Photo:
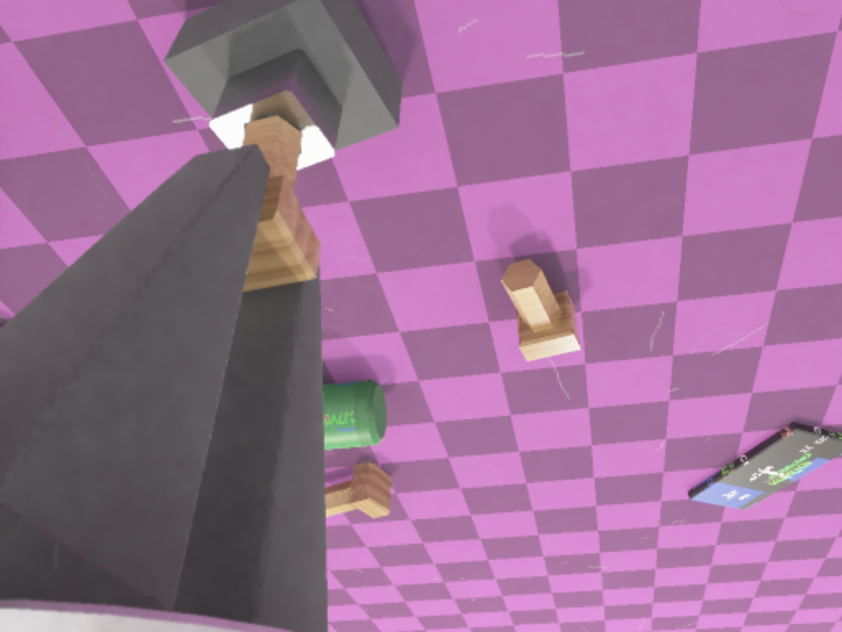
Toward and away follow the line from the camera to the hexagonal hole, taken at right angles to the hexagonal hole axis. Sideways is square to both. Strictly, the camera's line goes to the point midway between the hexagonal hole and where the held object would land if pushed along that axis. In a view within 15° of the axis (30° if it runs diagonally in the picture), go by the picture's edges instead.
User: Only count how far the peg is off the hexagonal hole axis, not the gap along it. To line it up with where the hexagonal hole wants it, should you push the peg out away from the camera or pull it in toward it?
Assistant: Push out
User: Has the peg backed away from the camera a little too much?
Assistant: No
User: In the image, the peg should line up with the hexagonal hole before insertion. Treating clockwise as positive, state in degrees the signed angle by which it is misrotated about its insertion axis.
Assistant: +11°
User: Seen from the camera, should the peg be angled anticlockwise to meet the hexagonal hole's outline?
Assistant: Yes
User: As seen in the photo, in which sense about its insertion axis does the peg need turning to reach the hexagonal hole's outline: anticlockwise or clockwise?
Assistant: anticlockwise
